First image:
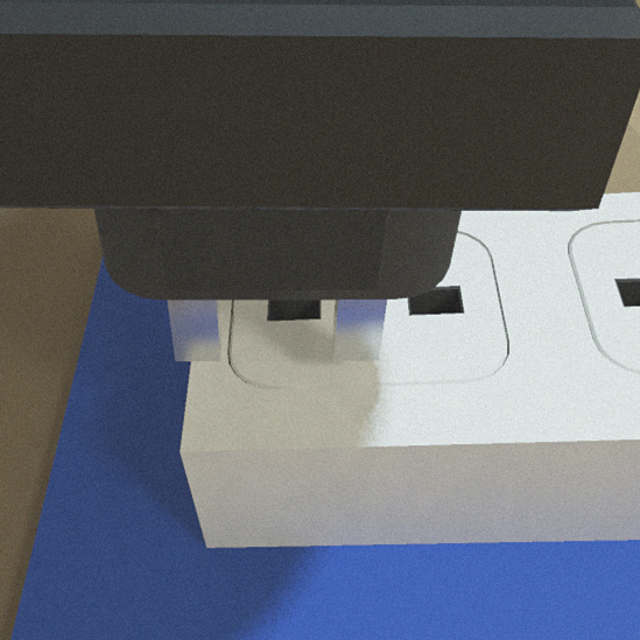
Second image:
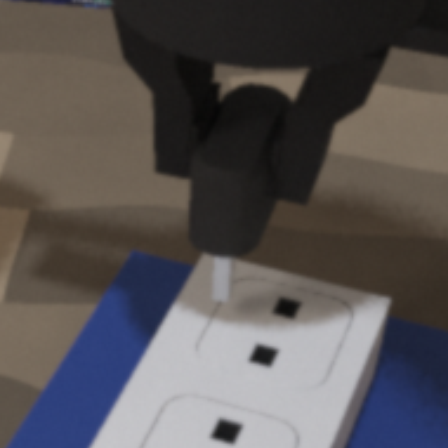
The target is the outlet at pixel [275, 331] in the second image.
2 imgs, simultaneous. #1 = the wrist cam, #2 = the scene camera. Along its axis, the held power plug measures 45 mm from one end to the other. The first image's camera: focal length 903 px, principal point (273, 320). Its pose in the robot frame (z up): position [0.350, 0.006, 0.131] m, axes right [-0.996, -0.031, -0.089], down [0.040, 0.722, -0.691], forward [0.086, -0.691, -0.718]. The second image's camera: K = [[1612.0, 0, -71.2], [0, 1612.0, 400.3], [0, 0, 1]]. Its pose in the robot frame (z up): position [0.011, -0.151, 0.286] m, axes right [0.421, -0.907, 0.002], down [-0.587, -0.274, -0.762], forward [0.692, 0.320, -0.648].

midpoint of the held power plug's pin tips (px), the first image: (276, 352)
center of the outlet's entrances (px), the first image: (364, 303)
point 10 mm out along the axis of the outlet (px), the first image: (363, 256)
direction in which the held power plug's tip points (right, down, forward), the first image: [0.00, 0.65, 0.76]
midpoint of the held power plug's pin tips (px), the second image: (234, 269)
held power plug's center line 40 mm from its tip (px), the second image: (242, 143)
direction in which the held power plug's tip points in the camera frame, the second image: [0.08, 0.72, 0.69]
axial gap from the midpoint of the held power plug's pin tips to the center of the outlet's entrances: 6.7 mm
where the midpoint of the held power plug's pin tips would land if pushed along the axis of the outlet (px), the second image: (231, 289)
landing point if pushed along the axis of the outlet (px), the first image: (280, 382)
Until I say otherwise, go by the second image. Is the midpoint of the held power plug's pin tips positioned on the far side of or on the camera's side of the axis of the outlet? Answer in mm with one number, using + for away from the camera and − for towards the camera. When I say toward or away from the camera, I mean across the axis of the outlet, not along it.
15.4
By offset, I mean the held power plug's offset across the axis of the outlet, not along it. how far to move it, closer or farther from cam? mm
closer, 15.4 mm
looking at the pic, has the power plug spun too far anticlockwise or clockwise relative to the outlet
anticlockwise
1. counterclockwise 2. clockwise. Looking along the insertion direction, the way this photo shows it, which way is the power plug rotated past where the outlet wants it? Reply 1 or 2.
1
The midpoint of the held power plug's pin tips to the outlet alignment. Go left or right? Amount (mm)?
right, 13.0 mm
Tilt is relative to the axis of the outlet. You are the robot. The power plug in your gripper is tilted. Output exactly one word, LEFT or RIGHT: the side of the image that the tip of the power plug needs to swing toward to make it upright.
LEFT
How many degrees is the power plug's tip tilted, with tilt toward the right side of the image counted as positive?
4°
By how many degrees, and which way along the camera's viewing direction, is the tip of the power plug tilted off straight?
5° away from the camera
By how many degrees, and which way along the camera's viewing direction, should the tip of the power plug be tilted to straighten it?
5° toward the camera
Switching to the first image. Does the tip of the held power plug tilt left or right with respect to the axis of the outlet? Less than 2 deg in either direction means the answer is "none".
left
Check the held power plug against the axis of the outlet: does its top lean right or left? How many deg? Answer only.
right, 5 deg
